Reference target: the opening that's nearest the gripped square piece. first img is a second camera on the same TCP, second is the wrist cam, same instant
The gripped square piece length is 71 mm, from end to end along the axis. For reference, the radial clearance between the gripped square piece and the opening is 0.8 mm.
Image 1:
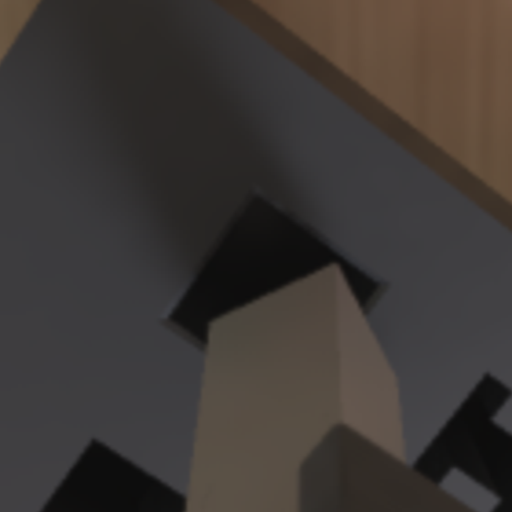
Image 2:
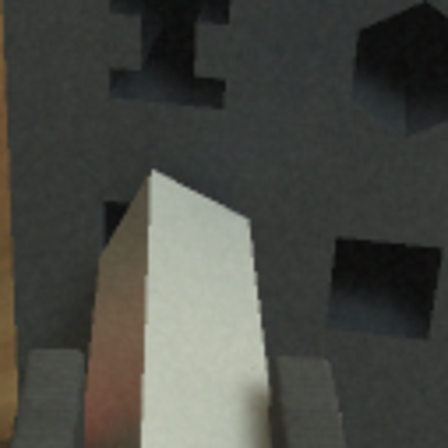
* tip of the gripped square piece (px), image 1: (304, 350)
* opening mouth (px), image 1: (274, 302)
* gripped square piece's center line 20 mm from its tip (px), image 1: (304, 433)
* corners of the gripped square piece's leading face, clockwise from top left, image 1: (210, 322), (336, 263), (396, 379), (275, 433)
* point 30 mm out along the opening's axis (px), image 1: (287, 384)
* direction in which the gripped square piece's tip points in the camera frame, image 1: [-0.04, -0.54, 0.84]
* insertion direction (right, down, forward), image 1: [-0.11, -0.41, 0.90]
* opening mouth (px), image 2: (160, 265)
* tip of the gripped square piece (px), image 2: (173, 239)
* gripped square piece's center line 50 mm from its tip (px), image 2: (174, 435)
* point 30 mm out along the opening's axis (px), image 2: (123, 375)
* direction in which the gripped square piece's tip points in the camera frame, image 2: [-0.04, -0.54, 0.84]
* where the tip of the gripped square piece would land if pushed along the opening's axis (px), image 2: (175, 232)
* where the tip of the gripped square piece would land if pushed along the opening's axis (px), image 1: (303, 345)
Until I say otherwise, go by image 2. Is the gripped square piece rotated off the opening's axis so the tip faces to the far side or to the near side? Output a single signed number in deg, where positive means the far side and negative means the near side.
4
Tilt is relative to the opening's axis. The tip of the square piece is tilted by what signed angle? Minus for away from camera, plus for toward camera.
-4°
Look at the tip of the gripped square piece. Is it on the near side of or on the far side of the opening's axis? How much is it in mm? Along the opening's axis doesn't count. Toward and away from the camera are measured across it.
near side, 6.0 mm
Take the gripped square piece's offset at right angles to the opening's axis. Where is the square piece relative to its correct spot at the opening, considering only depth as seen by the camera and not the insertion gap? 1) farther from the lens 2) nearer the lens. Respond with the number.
2
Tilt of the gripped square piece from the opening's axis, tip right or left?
left
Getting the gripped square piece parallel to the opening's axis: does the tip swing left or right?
right
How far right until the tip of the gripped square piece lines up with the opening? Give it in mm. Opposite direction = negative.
-0.6
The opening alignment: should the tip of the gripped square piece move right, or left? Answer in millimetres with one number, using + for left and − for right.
0.6
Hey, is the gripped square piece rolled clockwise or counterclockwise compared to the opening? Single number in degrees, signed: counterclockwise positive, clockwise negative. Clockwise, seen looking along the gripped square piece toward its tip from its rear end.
-26
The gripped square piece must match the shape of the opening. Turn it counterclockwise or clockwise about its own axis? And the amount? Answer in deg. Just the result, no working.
counterclockwise, 26 degrees
